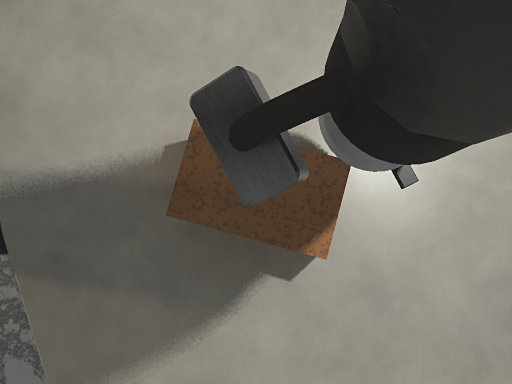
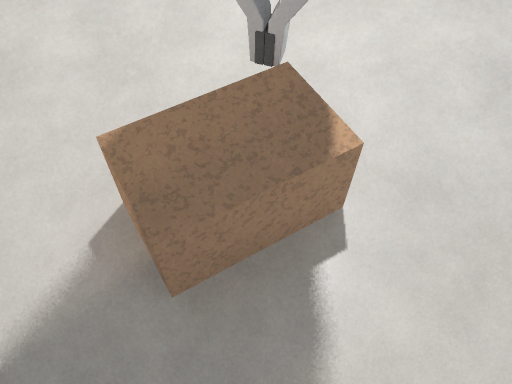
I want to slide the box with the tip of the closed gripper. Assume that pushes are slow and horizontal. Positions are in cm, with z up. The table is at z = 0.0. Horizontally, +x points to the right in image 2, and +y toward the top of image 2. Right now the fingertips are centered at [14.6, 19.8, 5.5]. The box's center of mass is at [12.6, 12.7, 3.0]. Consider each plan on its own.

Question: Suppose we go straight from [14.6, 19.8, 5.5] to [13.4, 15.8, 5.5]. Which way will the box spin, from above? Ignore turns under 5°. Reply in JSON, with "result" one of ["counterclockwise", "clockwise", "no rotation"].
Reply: {"result": "clockwise"}

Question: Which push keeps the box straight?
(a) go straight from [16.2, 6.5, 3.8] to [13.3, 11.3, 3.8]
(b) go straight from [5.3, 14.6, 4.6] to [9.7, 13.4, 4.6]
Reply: (a)

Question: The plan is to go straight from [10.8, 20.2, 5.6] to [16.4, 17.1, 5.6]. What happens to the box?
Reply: It slides, and turns clockwise by about 20° (seen from above).

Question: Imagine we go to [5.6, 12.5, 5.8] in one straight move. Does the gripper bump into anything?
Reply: Yes.

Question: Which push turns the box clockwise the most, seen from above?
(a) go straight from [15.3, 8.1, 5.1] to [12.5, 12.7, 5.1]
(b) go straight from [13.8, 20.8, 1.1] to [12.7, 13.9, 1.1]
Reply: (b)

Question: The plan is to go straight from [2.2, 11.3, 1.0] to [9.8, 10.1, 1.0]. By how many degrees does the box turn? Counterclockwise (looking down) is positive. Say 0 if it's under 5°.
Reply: 20

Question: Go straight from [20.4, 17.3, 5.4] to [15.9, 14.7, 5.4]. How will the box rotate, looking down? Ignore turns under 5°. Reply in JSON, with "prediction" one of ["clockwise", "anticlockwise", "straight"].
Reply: {"prediction": "straight"}

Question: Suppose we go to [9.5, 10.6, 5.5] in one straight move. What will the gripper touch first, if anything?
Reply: The box
